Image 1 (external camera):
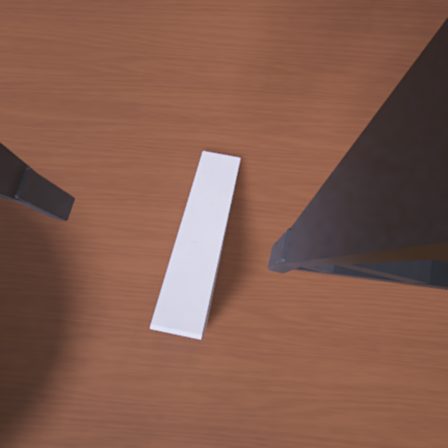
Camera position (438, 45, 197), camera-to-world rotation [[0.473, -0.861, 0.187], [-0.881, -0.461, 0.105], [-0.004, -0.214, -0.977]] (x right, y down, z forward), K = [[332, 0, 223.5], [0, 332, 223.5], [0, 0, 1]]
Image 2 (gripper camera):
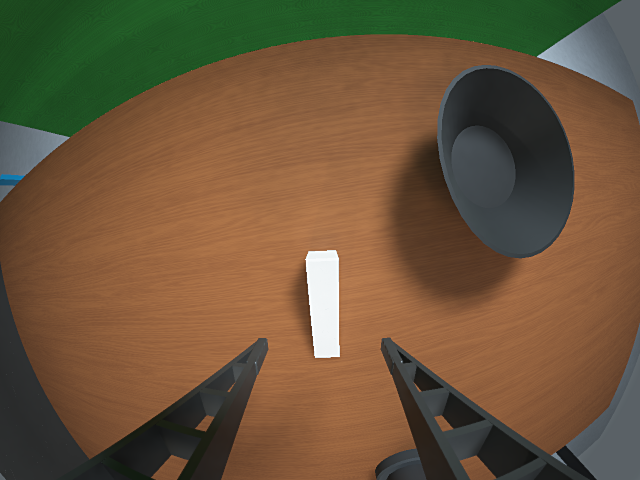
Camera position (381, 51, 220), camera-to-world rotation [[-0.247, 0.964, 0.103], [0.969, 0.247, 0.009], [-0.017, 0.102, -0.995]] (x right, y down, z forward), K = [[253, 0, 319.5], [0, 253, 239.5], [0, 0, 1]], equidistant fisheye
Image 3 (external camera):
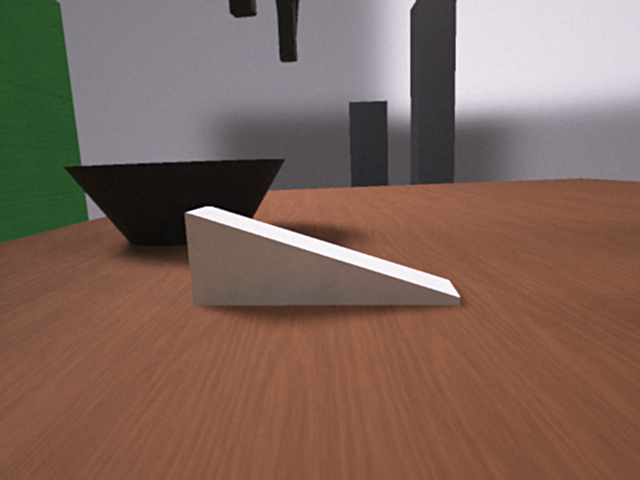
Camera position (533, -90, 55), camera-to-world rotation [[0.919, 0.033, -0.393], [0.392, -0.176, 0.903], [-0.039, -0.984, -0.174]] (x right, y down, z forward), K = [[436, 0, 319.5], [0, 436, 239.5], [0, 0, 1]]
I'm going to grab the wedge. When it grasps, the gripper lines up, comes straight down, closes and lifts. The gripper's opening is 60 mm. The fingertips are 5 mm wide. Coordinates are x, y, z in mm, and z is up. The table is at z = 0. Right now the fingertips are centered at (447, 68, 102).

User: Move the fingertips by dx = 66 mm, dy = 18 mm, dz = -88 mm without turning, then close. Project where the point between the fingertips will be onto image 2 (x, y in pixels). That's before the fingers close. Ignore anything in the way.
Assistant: (324, 361)

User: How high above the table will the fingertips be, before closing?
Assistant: 14 mm

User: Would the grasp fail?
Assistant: Yes.

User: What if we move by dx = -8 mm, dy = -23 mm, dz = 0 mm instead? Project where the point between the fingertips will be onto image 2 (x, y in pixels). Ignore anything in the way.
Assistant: (284, 322)

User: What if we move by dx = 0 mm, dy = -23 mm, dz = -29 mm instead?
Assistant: (289, 314)
